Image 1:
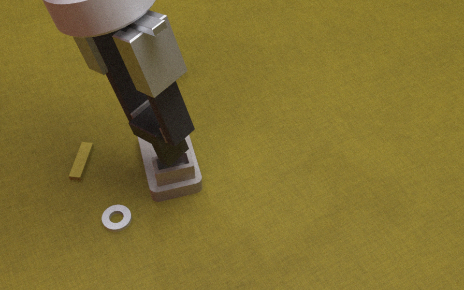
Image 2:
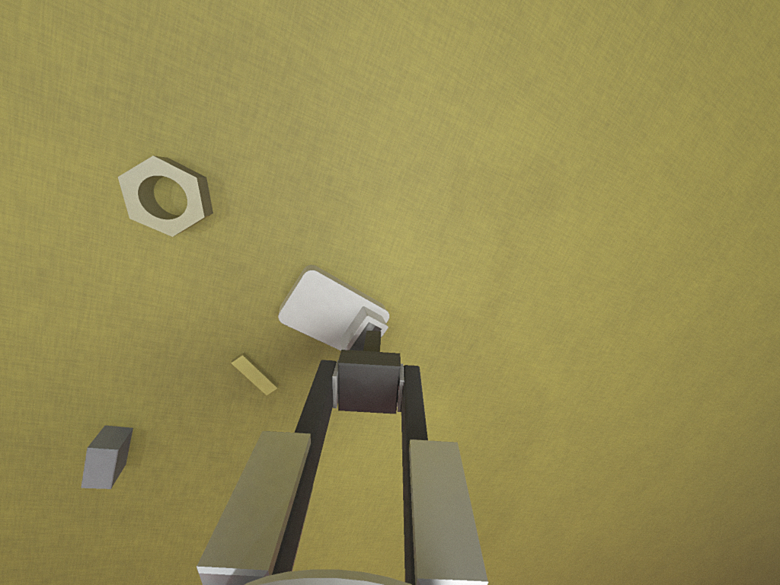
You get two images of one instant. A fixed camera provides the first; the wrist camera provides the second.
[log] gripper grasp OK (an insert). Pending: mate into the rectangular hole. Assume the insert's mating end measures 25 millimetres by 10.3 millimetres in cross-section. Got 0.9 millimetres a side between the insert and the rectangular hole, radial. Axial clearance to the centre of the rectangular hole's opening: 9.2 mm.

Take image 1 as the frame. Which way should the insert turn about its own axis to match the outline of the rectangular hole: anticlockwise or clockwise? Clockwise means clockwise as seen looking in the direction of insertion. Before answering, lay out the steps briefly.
Across its leading end, its midline runs from (165, 165) to (184, 148)
Matched to the rectangular hole, that would run from (162, 161) to (187, 152)
So it's rolled about 32° anticlockwise
=> clockwise
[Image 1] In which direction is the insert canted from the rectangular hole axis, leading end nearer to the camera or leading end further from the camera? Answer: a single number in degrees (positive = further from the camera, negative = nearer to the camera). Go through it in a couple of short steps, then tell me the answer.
Leading end at (175, 156)
10 mm back along its center line: (171, 148)
If it were straight, that would be at (174, 149)
The difference has a component of 1.6 px further from the camera
At about 0.92 px/mm, that's 1.6 / 0.92 = 1.7 mm
Its rear end leans asin(1.7 / 10) = 10° that way, so its leading end points nearer to the camera
=> -10
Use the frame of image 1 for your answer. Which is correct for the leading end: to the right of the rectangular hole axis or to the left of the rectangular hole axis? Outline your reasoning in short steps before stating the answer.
Leading end at (175, 156), rectangular hole at (172, 161)
Gap along the axis ≈ 9.2 mm
Pushed straight in, it lands at (176, 163)
Its miss has a component of 3.3 px to the right
Scale that way ≈ 1.17 px/mm
Offset = 3.3 / 1.17 = 2.8 mm
=> right
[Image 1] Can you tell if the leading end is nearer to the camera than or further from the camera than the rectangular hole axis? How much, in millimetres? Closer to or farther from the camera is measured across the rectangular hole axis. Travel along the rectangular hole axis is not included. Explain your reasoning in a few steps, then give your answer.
Image 1: leading end at (175, 156), rectangular hole at (172, 161)
Image 2: leading end at (373, 345), rectangular hole at (365, 339)
Let g be the gap along the axis, d the offset away from image 1's camera, and s the offset to the right in image 1
s ≈ 2.9 mm
In image 1 it looks 3.4 mm out along the axis: 0.62 g + 0.78 d = 3.4
In image 2 it looks 5.5 mm out along the axis: 0.51 g - 0.72 d - 0.47 s = 5.5
Solving: g = 9.2 mm, d = -3.0 mm
=> nearer, 3.0 mm
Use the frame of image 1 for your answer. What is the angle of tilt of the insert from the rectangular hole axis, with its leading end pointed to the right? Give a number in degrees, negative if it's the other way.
12
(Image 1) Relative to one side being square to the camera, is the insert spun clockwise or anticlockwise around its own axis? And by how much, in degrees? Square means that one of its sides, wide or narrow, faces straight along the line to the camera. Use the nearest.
anticlockwise, 27°
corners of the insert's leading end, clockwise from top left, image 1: (162, 163), (181, 147), (187, 150), (168, 166)
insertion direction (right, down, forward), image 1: [0.01, 0.63, 0.78]
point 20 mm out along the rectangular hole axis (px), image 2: (370, 354)
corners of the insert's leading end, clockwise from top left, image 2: (368, 331), (379, 331), (378, 358), (367, 357)
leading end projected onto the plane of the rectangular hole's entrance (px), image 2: (370, 338)
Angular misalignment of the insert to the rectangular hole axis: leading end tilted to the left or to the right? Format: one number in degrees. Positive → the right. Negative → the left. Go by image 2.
15
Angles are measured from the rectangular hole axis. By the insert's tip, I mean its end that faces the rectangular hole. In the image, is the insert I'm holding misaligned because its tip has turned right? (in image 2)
Yes
